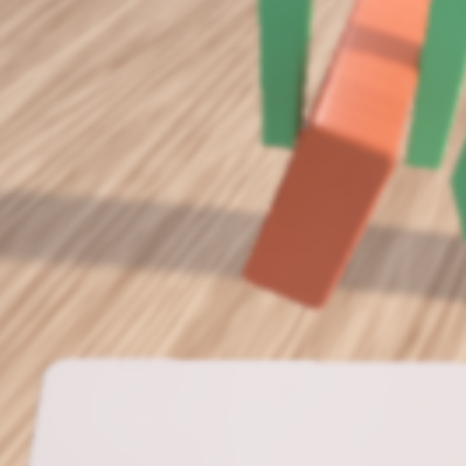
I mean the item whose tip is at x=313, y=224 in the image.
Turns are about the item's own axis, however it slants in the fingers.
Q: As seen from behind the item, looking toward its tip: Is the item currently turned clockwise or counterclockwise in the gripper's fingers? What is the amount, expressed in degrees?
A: Counterclockwise, 16 deg
